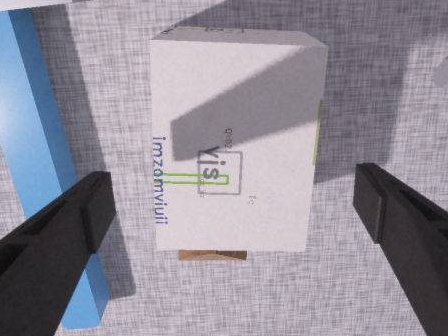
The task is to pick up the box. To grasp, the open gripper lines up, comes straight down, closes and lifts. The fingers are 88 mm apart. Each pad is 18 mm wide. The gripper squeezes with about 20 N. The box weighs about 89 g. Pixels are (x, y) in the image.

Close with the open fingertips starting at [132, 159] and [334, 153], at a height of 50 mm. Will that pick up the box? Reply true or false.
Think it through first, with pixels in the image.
Way in: clear.
The fingers overlap it by 3 mm from their tips.
Width at the pads: 69 mm
Once gripped, the pads press on it head-on.
Weight: about 89 g
Center of mass: [234, 133], 2 mm horizontally from the middle of where it's gripped
The pads can hold that.
Answer: true
